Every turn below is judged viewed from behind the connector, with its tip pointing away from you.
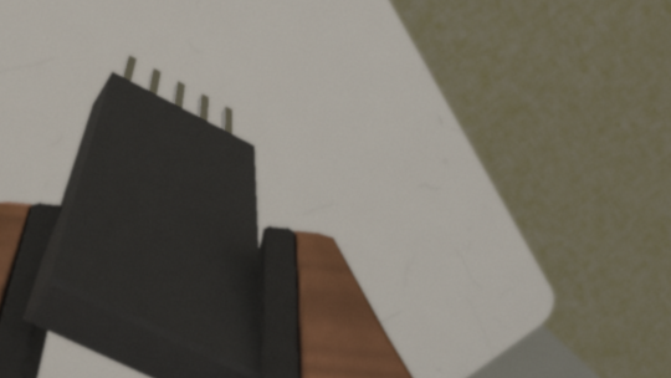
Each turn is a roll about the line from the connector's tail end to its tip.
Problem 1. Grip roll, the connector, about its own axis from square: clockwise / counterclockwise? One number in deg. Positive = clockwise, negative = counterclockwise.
24
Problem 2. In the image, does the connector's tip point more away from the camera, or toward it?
Away
